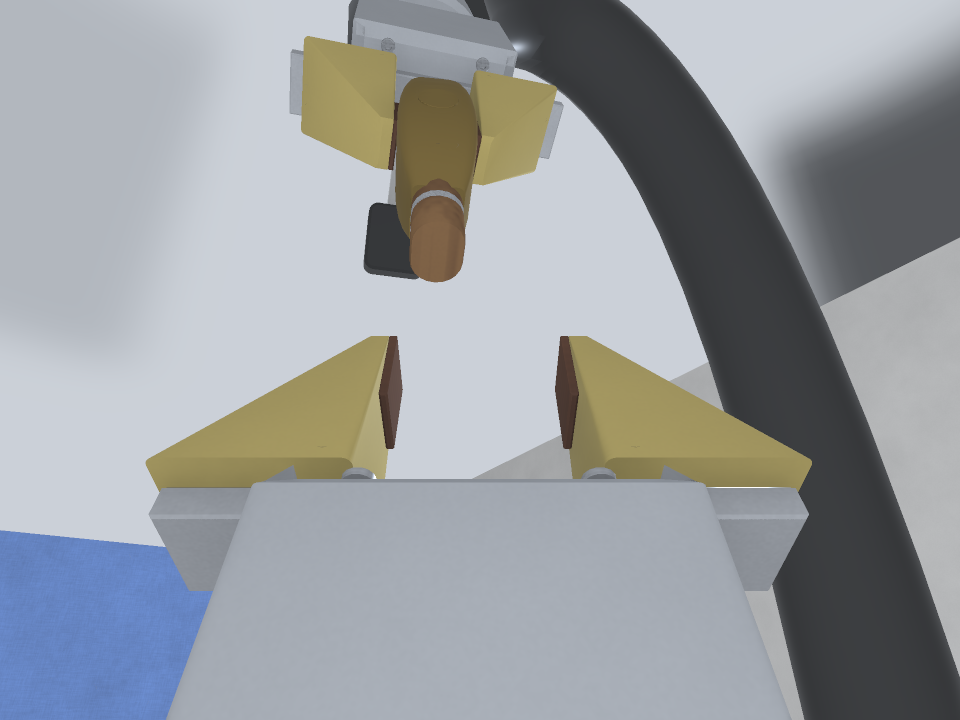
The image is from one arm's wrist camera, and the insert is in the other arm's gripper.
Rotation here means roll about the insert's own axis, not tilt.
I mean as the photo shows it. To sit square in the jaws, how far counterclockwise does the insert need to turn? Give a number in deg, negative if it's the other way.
-5

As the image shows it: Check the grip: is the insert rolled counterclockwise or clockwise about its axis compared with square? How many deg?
Counterclockwise, 5°

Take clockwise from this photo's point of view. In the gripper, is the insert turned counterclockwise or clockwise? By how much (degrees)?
Counterclockwise, 5°

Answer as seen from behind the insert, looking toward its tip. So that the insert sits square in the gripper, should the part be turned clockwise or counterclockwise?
Counterclockwise
